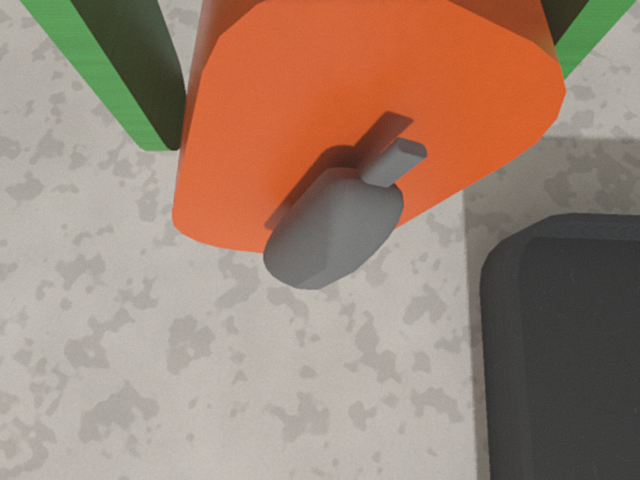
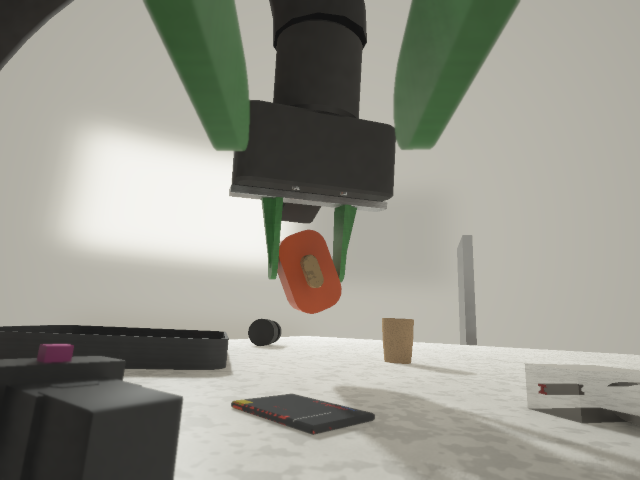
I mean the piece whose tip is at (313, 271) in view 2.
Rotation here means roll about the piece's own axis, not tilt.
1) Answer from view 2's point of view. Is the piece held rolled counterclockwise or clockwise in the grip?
Counterclockwise
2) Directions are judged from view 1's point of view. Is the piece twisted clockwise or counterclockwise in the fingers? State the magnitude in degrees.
Clockwise, 23°
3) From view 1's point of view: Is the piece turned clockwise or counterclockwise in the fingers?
Clockwise
